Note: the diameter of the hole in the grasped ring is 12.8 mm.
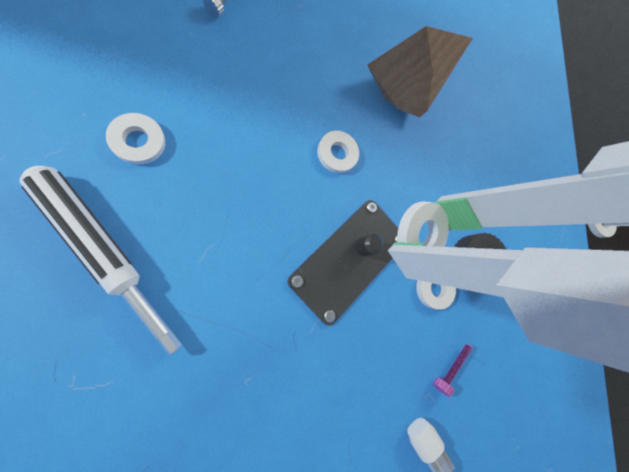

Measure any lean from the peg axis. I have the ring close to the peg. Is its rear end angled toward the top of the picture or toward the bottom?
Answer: Bottom
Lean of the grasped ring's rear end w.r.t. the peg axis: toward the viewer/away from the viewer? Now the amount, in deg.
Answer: away, 11 deg
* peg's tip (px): [375, 243]
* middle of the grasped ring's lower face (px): [419, 232]
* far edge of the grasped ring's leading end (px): [438, 225]
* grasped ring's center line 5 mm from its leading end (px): [428, 234]
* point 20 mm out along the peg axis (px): [393, 238]
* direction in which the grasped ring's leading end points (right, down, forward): [-0.50, -0.17, 0.85]
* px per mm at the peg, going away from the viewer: 1.5
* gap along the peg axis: 4.16 cm
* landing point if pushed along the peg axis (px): [375, 243]
